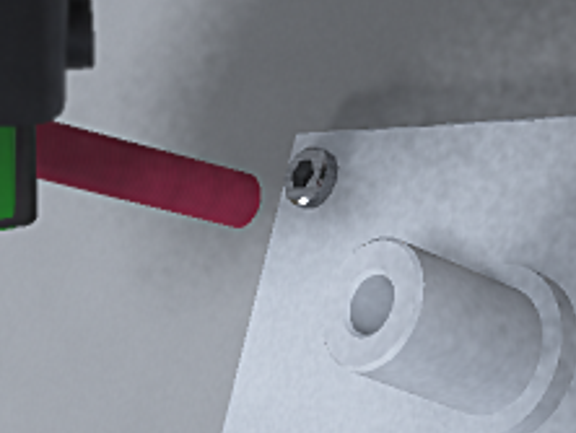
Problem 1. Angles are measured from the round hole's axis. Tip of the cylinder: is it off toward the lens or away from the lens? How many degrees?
Away from the lens, 2°
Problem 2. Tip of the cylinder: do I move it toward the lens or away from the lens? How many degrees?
Toward the lens, 2°
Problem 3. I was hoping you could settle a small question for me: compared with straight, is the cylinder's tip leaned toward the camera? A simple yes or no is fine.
No
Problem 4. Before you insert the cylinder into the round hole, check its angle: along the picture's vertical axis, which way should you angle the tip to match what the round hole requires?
Down
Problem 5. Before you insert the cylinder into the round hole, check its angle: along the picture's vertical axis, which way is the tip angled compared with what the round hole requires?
Up
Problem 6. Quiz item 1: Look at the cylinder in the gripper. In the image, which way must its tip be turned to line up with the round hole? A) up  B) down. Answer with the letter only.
B
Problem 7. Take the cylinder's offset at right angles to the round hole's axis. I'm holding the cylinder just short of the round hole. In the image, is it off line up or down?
up
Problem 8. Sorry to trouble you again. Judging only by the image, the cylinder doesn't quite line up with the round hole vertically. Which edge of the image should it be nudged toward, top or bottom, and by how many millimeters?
Bottom, 4.0 mm
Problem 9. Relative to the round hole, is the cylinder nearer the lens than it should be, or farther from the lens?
Farther
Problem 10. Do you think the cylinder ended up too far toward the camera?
No
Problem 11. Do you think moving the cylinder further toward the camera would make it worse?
No
